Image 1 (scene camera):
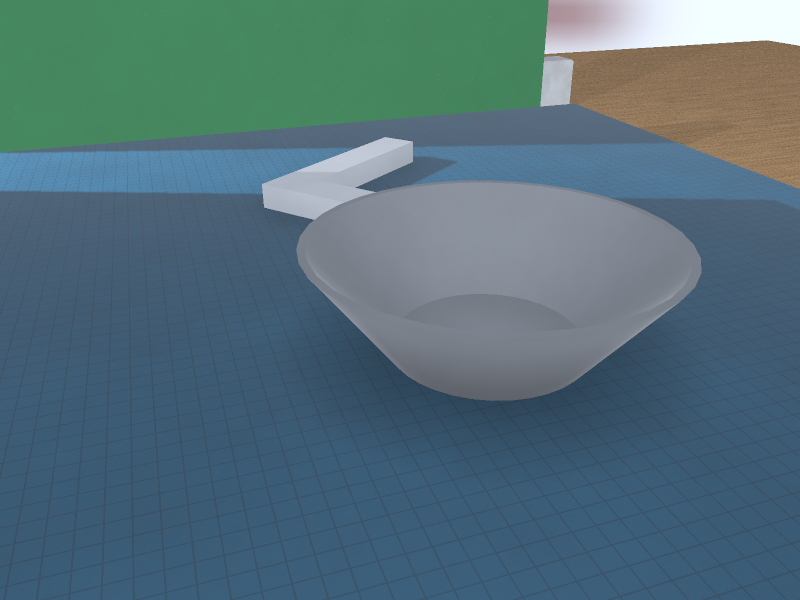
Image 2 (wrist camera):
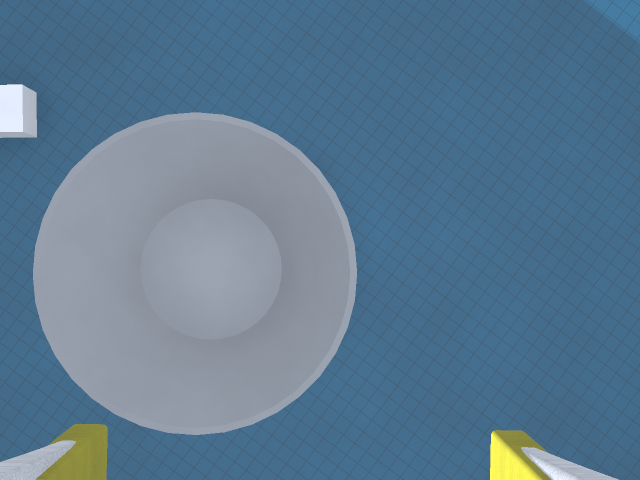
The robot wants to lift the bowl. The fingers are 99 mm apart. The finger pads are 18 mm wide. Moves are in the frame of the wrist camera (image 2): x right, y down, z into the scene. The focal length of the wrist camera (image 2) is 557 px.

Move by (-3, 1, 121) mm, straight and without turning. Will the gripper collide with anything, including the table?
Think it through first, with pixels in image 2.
Path of the gripper's tip: (300, 466) to (302, 364)
Height above the table: 181 mm to 59 mm
Nothing is in the way.
Answer: No

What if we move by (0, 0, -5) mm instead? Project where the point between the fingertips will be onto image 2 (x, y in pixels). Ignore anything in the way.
(299, 475)
